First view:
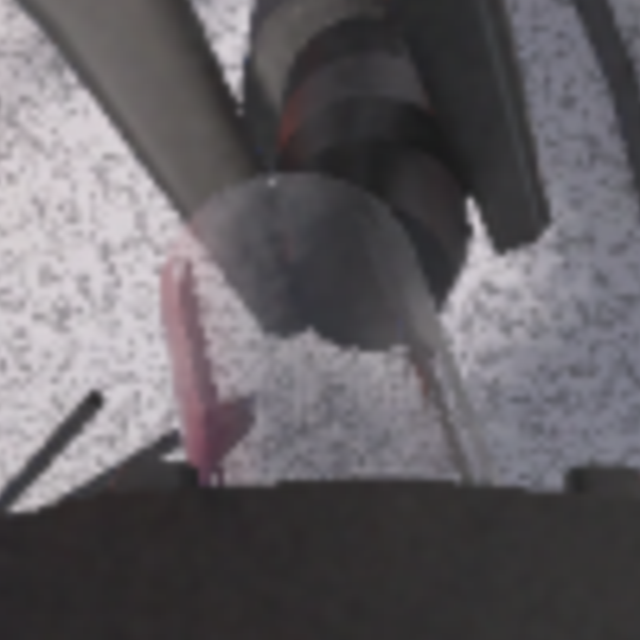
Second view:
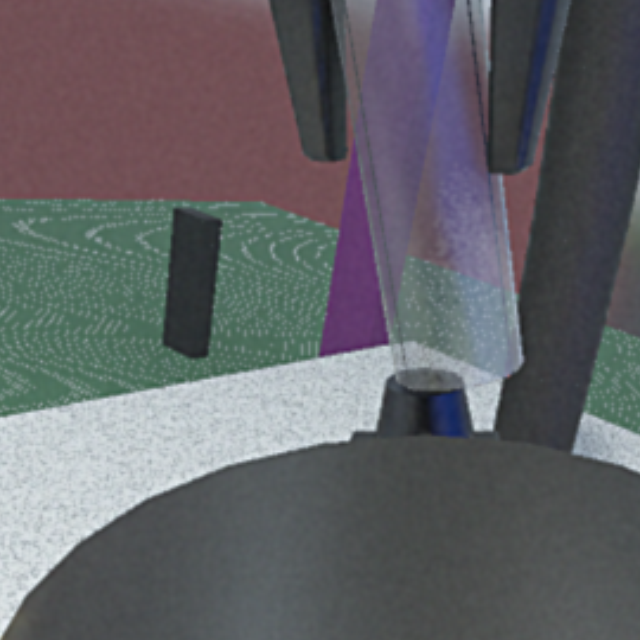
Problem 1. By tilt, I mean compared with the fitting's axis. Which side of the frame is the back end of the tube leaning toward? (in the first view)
Right

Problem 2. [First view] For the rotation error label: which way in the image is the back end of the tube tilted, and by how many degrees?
Right, 9.3°

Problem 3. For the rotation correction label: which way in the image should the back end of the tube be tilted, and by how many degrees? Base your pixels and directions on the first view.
Left, 9.3°

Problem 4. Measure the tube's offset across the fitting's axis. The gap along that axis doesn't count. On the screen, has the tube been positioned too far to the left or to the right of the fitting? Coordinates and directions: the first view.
It has been positioned too far to the left.

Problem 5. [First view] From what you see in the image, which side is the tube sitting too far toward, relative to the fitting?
The left
